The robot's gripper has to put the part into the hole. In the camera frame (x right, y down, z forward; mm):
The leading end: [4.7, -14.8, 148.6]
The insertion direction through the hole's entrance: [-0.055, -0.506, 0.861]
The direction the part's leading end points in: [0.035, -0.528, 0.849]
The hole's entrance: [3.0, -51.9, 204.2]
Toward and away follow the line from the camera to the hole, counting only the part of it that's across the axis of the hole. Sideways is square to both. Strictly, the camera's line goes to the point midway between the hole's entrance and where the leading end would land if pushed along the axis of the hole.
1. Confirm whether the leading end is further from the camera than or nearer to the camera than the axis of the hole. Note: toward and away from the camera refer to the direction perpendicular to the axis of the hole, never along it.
Further
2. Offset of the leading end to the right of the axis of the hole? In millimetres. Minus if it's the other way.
-2.7
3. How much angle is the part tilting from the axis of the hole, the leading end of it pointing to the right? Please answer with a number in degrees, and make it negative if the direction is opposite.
+5
